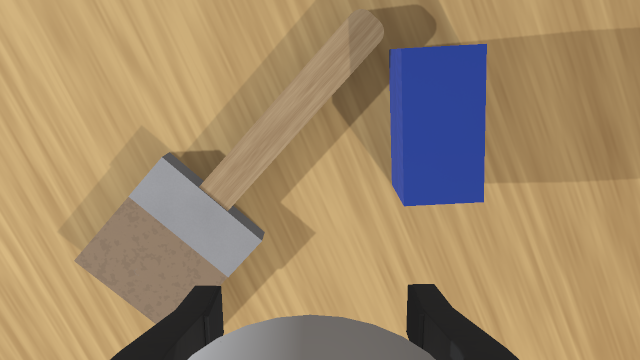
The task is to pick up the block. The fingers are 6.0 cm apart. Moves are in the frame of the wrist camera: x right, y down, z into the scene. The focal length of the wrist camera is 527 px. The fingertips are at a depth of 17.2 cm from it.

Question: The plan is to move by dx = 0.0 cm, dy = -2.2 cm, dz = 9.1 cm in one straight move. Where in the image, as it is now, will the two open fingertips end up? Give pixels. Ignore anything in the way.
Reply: [256, 220] and [376, 219]

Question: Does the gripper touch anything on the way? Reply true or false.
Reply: true

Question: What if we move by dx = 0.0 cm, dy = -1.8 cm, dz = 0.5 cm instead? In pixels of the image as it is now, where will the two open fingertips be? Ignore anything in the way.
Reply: [225, 251] and [404, 249]

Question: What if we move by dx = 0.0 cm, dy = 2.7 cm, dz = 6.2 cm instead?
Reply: [248, 336] and [383, 335]

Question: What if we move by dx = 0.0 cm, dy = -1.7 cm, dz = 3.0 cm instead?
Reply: [237, 246] and [393, 244]

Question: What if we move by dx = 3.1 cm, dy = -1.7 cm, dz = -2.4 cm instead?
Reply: [318, 271] and [532, 269]

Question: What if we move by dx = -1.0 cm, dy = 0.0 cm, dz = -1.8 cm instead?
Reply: [177, 325] and [383, 323]

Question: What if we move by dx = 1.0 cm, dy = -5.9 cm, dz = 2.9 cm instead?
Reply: [263, 135] and [420, 134]

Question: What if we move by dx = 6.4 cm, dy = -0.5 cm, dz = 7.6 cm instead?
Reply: [389, 260] and [516, 259]
